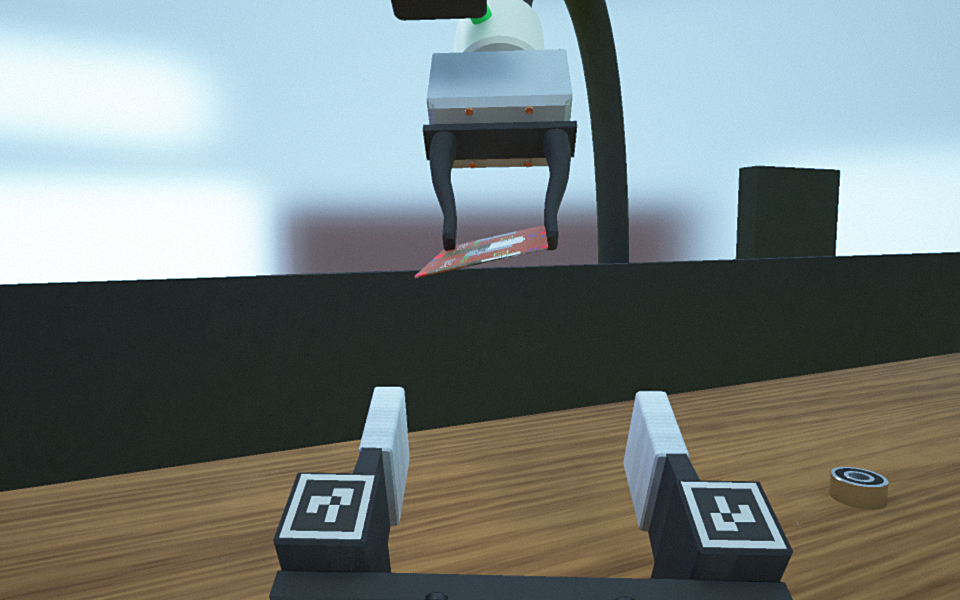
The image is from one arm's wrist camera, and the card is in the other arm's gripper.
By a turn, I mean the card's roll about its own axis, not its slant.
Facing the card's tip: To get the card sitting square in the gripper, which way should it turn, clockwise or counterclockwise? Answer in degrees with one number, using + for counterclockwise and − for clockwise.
-12

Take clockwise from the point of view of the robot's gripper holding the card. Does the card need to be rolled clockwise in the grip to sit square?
no

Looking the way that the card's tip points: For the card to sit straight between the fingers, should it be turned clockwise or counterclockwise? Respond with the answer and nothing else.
counterclockwise
